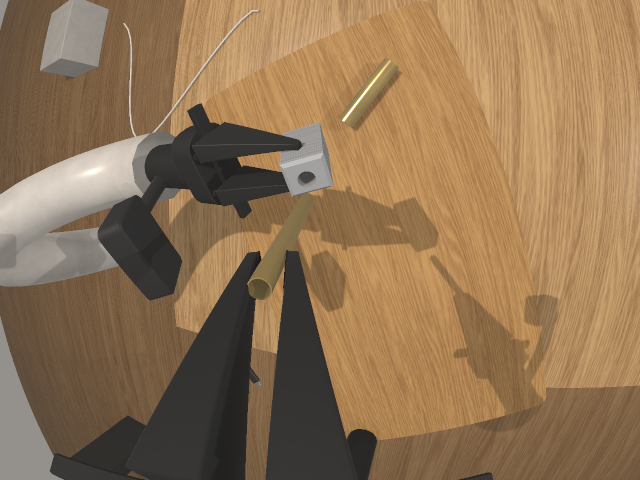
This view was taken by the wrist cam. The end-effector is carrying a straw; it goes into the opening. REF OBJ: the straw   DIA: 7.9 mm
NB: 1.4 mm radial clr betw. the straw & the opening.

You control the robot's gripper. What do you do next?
Tilt the straw's tail end 9 degrees right and 17 degrees away from the camera, pivoting on its tip. Move the straw 4.9 mm toward the camera. Then slide it straight in.
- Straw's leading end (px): (307, 200)
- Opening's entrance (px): (306, 179)
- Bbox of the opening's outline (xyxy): [297, 171, 315, 187]
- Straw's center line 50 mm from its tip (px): (288, 234)
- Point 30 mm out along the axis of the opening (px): (307, 208)
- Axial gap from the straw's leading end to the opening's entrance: 14.4 mm
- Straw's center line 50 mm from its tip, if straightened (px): (308, 263)
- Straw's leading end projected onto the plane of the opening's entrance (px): (307, 186)
